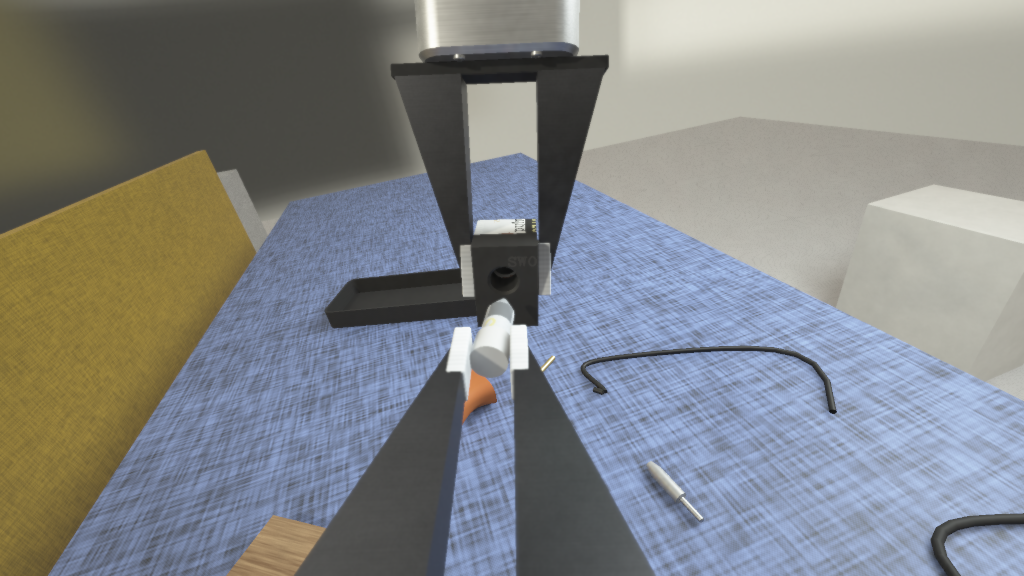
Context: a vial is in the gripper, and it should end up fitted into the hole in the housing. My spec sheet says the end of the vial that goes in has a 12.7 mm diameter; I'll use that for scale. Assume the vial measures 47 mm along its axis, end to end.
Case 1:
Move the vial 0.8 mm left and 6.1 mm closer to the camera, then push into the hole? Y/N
No. Tilt the vial's tail end 5 degrees right, pivoting on its tip. Then make that move, and push it straight in.
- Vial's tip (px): [503, 301]
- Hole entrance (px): [503, 280]
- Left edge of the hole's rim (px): [489, 279]
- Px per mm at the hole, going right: 2.0
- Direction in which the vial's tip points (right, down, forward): [0.11, -0.46, 0.88]
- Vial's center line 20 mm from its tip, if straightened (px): [501, 324]
